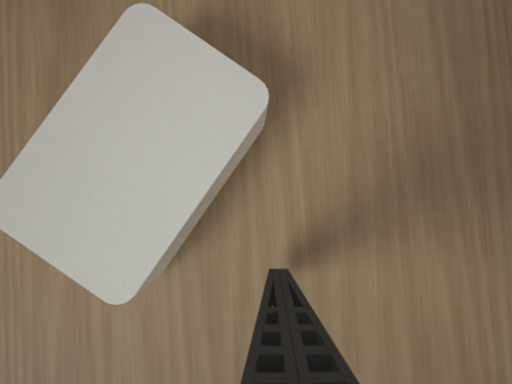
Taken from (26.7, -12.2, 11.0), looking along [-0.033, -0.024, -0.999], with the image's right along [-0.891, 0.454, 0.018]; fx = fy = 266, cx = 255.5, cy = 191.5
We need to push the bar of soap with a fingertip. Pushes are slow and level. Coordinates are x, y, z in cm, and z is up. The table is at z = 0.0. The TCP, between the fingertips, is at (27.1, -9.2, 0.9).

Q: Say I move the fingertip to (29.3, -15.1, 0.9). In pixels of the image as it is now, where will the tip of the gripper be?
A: (154, 165)

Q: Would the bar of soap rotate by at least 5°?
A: No

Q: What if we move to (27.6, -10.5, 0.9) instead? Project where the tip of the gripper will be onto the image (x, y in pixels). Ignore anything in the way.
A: (250, 252)

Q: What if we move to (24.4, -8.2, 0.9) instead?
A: (353, 268)

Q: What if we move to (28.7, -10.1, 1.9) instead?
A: (225, 285)
